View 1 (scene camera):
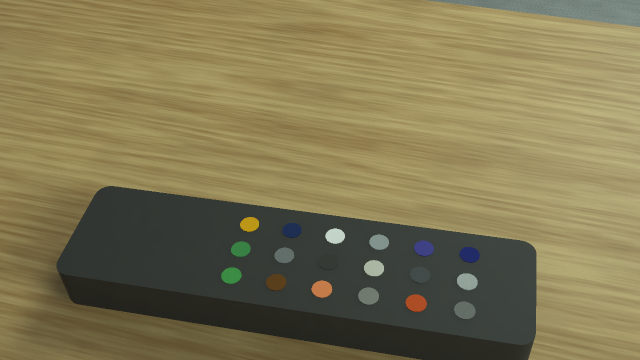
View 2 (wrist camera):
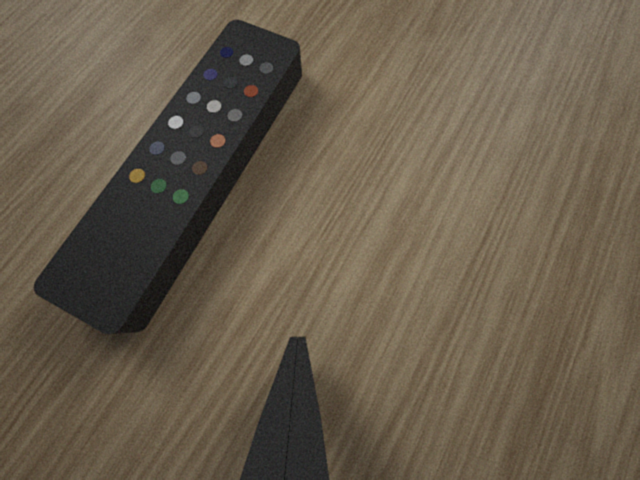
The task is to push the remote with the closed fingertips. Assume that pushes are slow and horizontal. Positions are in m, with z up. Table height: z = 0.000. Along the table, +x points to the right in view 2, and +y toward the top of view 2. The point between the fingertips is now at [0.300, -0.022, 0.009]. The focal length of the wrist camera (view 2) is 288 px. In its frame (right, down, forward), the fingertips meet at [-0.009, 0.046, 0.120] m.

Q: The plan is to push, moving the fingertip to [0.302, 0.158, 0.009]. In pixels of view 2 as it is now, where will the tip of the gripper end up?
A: [307, 24]

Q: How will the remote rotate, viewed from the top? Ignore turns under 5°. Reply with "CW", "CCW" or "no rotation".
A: no rotation

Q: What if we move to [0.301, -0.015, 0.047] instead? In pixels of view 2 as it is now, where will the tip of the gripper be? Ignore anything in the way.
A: [291, 339]
